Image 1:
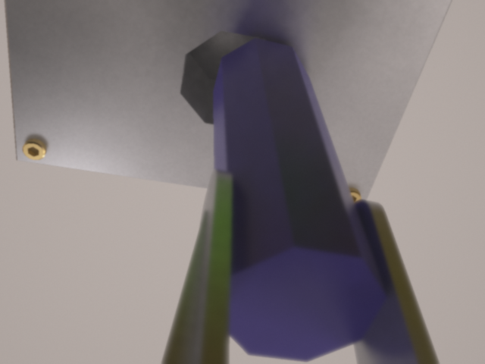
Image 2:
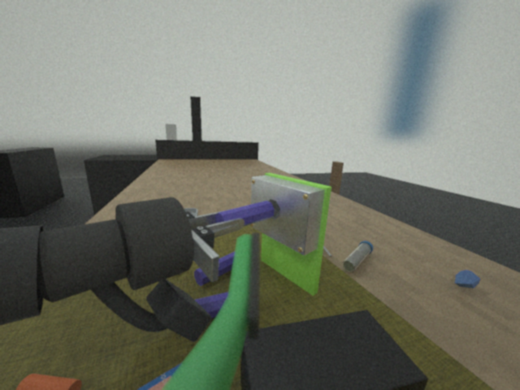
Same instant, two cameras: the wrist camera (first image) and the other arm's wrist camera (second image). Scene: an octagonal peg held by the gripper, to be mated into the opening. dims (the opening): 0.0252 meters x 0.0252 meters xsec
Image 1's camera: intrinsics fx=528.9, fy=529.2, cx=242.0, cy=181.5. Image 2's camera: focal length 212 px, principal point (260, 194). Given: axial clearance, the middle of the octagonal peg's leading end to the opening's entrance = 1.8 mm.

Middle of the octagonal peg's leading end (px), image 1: (261, 84)
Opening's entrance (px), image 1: (233, 83)
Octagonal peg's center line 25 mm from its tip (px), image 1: (270, 137)
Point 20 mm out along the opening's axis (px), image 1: (232, 124)
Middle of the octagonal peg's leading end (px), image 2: (268, 209)
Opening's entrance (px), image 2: (272, 209)
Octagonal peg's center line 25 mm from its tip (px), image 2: (252, 213)
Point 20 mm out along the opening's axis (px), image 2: (261, 212)
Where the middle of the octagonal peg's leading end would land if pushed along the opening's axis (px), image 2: (269, 209)
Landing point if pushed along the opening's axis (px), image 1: (260, 81)
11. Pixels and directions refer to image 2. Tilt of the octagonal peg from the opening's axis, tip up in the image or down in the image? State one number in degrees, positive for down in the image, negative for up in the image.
0
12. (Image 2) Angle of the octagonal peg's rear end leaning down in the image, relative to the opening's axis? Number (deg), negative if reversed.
0
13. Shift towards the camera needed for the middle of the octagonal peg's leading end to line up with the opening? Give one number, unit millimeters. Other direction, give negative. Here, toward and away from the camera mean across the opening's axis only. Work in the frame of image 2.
7
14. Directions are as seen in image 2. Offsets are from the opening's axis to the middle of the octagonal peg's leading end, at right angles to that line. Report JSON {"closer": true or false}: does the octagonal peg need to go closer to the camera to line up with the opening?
{"closer": true}
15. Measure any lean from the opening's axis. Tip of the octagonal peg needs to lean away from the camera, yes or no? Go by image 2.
Yes
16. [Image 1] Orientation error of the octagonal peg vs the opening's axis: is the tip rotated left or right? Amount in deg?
2° left
